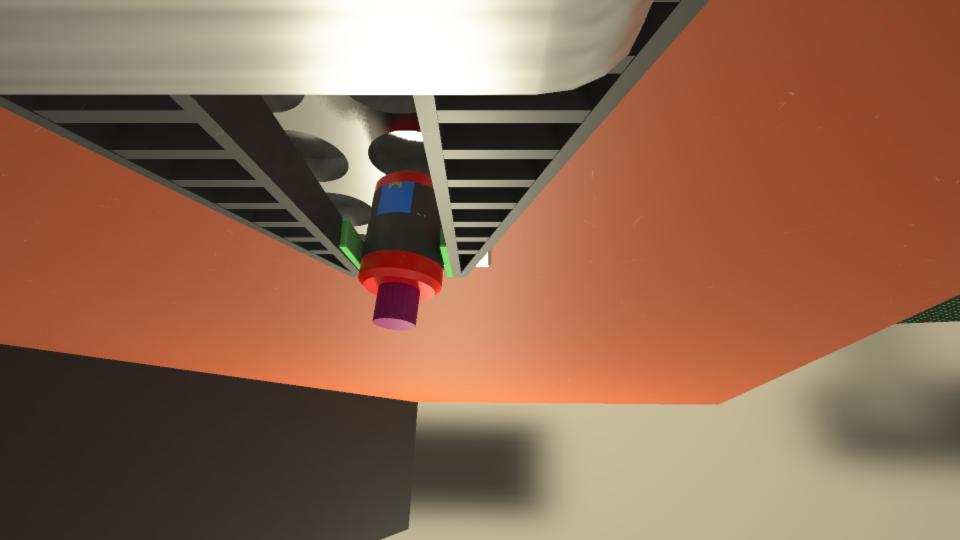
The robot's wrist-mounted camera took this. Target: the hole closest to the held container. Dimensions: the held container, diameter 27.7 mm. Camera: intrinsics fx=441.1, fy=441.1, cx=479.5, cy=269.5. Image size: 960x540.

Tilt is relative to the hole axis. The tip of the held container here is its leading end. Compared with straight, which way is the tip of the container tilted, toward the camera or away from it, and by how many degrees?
Away from the camera, 3°
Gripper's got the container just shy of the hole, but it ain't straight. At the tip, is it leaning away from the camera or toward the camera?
Away
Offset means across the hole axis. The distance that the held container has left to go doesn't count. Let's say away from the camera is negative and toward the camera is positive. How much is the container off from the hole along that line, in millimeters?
-8.5 mm
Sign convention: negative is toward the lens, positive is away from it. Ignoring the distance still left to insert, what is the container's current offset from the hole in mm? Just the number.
8.5
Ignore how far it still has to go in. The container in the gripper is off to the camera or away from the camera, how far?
Away from the camera, 8.5 mm.
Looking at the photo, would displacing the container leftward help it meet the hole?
Yes
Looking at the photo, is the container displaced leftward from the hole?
No
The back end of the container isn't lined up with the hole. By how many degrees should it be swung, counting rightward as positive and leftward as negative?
+3°
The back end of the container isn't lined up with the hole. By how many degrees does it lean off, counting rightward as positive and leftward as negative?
-3°
